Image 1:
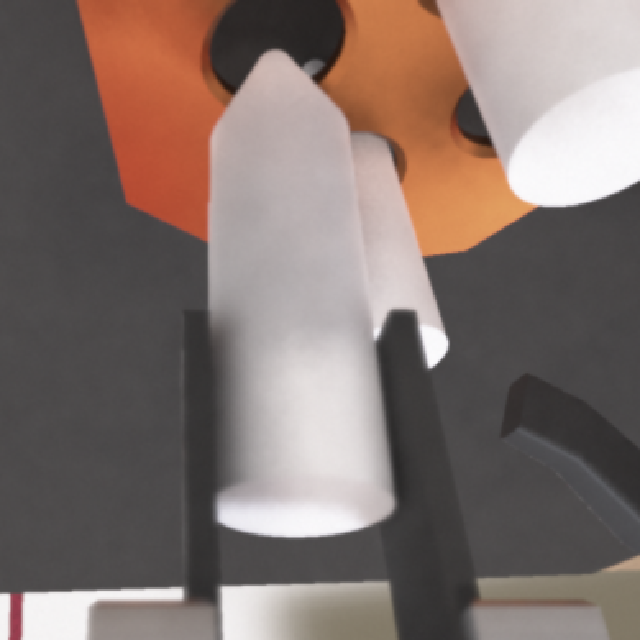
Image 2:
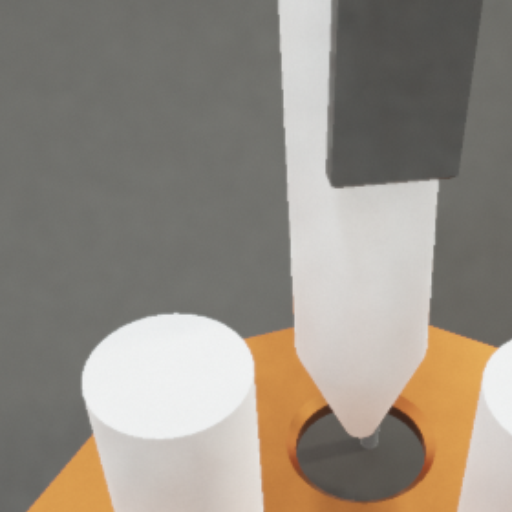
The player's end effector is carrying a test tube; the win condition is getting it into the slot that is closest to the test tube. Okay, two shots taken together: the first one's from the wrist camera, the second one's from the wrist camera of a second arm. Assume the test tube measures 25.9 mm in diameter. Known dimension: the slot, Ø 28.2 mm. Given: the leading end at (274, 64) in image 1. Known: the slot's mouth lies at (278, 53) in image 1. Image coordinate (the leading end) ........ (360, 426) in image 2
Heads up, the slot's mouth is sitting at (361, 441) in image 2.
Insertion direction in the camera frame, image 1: [-0.07, -0.88, 0.47]

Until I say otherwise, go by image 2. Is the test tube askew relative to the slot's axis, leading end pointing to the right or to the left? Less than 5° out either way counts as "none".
none

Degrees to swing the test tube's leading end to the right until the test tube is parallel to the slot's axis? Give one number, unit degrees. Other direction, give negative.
-2
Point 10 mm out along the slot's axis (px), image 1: (285, 86)
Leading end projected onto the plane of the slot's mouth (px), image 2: (359, 436)
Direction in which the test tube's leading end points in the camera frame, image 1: [0.03, -0.88, 0.47]

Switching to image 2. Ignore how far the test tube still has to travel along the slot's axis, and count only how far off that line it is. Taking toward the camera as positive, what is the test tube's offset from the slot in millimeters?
-1 mm

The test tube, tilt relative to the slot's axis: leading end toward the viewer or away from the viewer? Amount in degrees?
Toward, 6°

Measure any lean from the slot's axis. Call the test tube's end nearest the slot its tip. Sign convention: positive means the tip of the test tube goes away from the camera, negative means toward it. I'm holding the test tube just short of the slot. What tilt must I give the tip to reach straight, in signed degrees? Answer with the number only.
6
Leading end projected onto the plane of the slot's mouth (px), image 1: (271, 53)
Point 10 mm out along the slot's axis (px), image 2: (362, 410)
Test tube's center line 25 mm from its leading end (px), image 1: (279, 152)

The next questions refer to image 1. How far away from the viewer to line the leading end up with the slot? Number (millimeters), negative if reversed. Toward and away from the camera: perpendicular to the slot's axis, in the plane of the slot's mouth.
0
